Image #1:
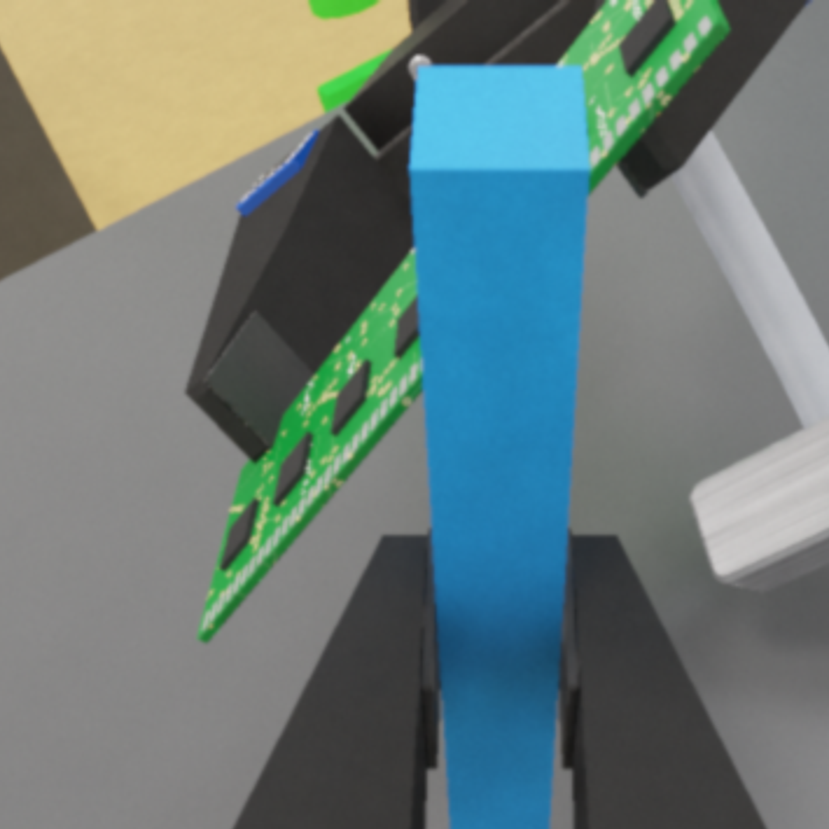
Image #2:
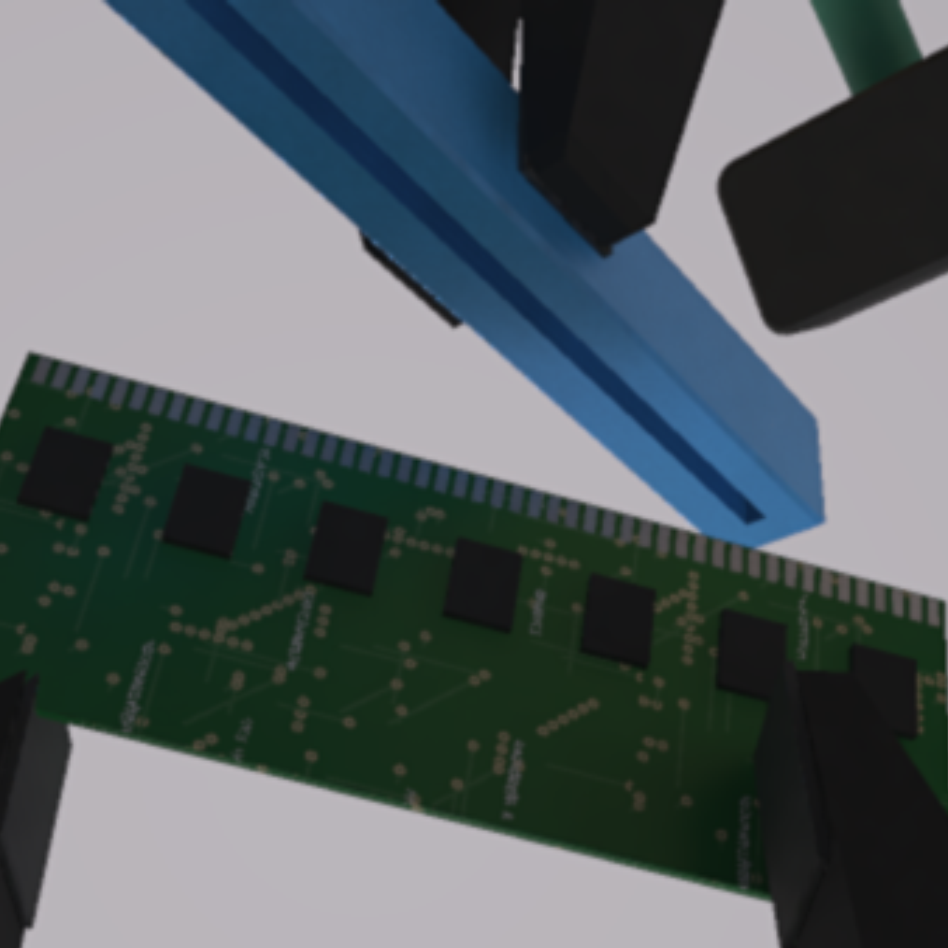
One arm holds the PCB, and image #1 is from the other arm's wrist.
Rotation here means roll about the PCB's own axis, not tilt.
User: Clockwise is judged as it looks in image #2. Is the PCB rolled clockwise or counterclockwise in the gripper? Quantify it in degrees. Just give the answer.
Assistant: Clockwise, 12 degrees
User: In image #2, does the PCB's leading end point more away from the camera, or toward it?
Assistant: Away
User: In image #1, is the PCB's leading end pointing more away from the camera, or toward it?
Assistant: Toward
